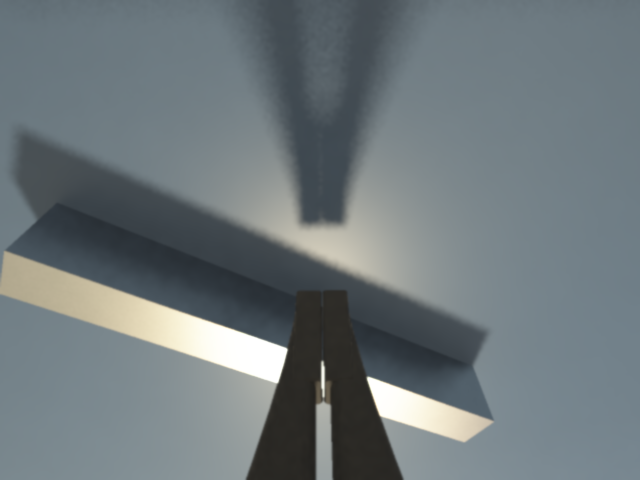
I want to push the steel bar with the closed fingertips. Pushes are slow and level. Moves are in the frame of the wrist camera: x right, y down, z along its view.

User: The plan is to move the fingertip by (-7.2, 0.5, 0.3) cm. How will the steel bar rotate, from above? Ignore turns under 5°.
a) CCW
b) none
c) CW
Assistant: a

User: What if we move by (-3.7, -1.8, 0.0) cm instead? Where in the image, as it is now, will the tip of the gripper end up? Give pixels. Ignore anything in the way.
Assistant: (194, 239)
